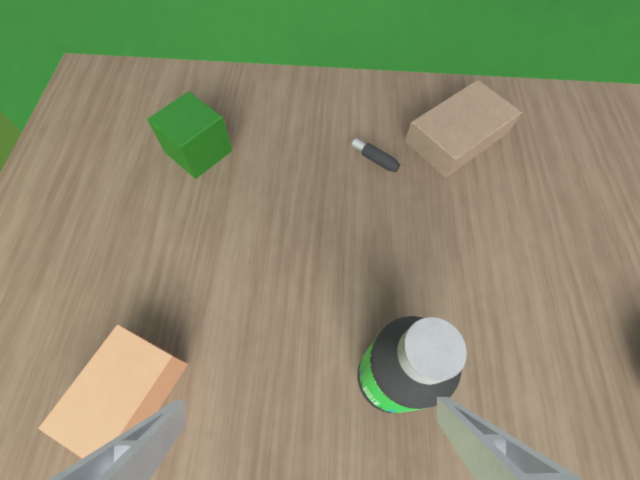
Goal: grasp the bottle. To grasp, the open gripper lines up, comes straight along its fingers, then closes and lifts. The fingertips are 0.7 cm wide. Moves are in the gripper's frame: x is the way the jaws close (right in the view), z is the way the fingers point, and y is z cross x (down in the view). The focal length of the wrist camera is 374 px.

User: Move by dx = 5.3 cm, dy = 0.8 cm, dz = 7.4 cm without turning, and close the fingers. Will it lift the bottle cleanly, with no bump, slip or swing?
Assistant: Yes.

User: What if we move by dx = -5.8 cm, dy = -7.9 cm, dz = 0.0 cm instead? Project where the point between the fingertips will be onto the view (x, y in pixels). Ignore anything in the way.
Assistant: (120, 150)

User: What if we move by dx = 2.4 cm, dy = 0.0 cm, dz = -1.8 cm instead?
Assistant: (405, 439)

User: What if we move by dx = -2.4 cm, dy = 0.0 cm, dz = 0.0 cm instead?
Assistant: (231, 412)

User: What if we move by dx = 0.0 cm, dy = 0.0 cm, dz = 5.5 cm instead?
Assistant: (311, 358)

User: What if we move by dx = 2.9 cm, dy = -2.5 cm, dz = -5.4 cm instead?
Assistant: (490, 398)

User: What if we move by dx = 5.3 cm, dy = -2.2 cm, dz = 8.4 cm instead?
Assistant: (411, 298)

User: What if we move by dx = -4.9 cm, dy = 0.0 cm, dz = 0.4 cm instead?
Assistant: (153, 407)
